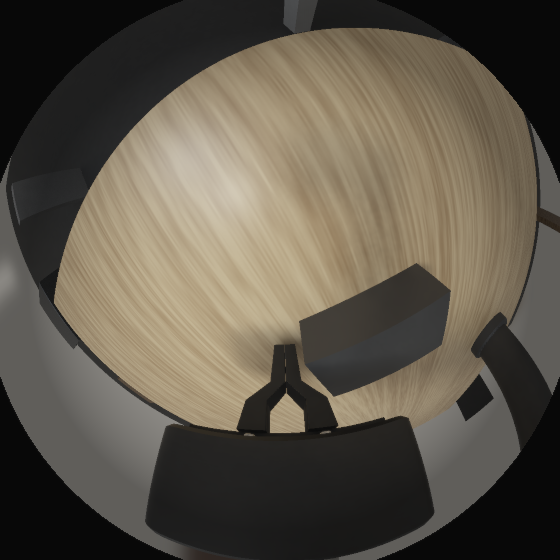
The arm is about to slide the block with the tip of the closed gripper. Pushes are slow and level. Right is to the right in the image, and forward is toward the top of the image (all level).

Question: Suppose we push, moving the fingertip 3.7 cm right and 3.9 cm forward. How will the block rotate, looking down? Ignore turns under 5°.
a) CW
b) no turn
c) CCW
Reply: a

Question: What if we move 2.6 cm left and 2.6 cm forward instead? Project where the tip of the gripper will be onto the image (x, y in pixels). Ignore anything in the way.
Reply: (245, 326)
